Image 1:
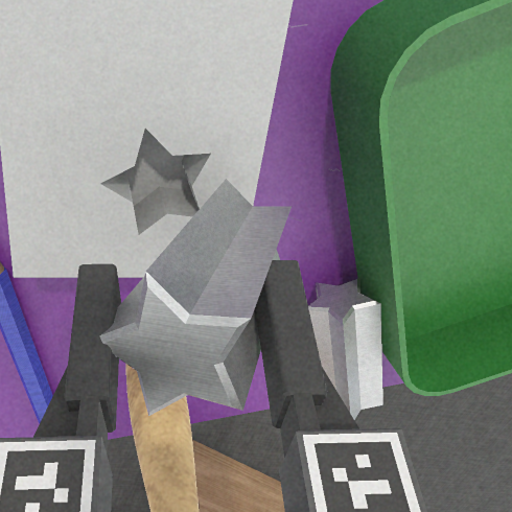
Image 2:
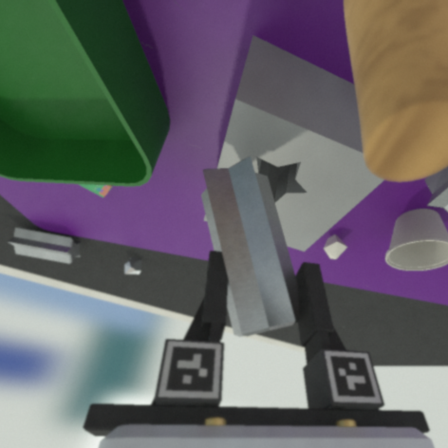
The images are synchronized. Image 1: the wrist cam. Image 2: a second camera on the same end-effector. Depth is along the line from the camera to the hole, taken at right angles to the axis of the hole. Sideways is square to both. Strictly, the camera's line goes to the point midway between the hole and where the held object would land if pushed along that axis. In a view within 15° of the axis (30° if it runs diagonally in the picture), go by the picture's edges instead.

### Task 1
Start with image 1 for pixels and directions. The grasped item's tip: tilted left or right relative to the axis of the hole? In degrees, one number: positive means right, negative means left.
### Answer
+20
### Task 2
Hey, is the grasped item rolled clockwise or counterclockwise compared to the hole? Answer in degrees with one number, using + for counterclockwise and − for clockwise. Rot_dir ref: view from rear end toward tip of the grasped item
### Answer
+6
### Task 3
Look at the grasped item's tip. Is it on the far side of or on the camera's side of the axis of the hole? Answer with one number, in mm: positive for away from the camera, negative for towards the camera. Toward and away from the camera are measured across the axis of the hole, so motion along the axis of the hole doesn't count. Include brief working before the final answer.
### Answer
Image 1: tip at (241, 233), hole at (159, 185)
Image 2: tip at (231, 177), hole at (276, 181)
Let g be the gap along the axis, d the offset away from image 1's camera, and s the offset to the right in image 1
s ≈ 16.1 mm
In image 1 it looks 19.3 mm out along the axis: 0.41 g + 0.9 d - 0.12 s = 19.3
In image 2 it looks 1.2 mm out along the axis: 0.73 g - 0.66 d + 0.14 s = 1.2
Solving: g = 14.1 mm, d = 17.2 mm
Answer: +17.2
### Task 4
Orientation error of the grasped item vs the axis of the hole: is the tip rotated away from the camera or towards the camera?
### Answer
Away
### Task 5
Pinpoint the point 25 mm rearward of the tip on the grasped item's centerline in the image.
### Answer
(222, 267)
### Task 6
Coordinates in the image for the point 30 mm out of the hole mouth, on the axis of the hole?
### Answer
(175, 235)
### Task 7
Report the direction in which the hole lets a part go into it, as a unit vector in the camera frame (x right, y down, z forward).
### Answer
[-0.14, -0.58, 0.80]
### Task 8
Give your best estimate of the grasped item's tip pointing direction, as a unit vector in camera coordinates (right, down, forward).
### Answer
[0.29, -0.44, 0.85]
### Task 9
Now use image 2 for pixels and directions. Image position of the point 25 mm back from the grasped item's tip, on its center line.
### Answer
(245, 231)
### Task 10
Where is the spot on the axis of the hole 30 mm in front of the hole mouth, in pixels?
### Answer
(268, 232)
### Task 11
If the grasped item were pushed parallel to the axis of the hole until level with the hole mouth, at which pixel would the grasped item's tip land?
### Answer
(237, 153)
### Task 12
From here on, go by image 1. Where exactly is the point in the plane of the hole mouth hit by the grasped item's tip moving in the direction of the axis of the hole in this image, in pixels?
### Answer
(230, 211)
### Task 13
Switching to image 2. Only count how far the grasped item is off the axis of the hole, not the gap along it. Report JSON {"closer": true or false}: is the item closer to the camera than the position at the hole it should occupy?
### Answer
{"closer": true}
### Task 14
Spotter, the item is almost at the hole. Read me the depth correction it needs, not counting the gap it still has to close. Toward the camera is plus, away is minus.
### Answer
-11.4 mm
